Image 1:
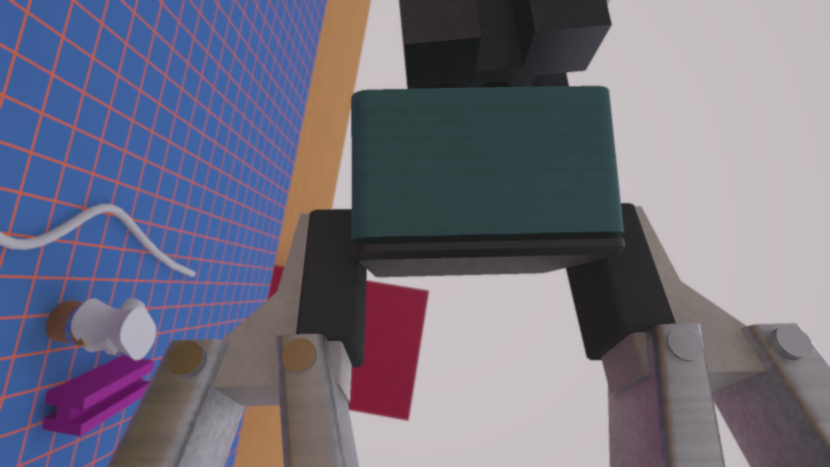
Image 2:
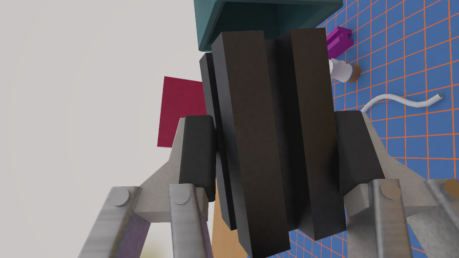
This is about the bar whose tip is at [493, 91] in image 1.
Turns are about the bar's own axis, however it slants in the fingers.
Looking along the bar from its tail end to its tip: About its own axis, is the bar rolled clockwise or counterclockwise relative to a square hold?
clockwise
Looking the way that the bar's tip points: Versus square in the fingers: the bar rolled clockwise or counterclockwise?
clockwise
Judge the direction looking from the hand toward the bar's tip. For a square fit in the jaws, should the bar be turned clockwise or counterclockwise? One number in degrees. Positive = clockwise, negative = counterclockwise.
-19
